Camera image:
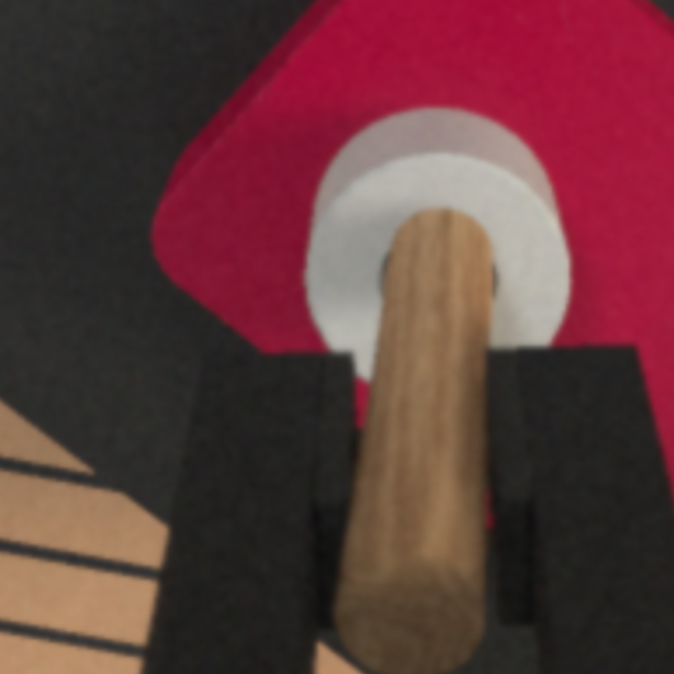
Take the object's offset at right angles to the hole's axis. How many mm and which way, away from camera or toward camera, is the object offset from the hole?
2.7 mm toward the camera.
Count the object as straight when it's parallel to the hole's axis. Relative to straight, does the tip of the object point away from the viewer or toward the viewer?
toward
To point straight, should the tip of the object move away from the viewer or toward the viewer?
away
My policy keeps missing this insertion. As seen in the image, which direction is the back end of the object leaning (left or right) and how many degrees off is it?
Left, 3.9 degrees
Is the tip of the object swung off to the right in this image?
Yes.
